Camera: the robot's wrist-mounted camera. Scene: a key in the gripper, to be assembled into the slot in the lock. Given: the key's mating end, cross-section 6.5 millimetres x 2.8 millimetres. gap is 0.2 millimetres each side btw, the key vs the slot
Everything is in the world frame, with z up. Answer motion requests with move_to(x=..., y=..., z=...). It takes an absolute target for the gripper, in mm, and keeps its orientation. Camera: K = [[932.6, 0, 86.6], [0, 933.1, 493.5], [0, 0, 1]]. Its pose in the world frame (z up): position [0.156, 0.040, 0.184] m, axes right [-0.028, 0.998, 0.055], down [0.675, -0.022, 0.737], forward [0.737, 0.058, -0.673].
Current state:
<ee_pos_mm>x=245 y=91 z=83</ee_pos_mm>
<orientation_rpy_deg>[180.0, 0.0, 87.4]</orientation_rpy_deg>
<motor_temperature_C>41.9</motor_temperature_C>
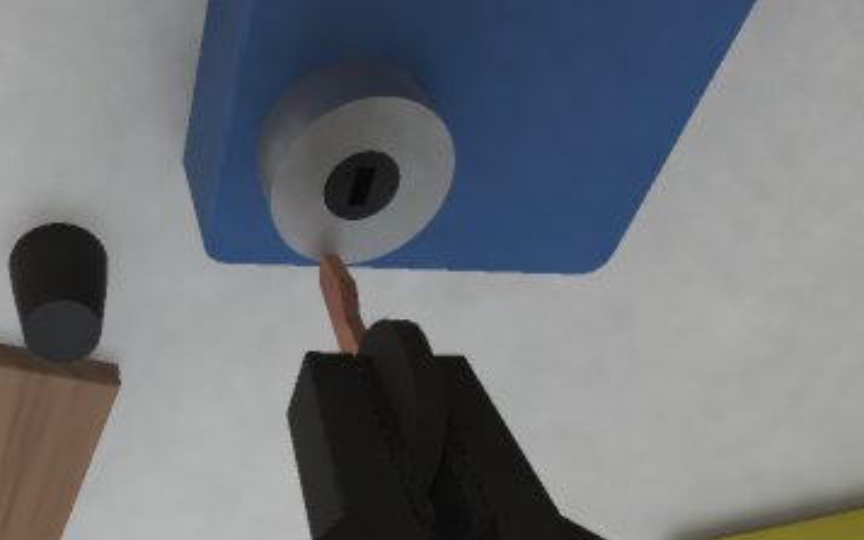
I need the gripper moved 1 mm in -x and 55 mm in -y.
move_to(x=244, y=36, z=83)
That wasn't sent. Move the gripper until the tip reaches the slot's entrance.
move_to(x=232, y=94, z=82)
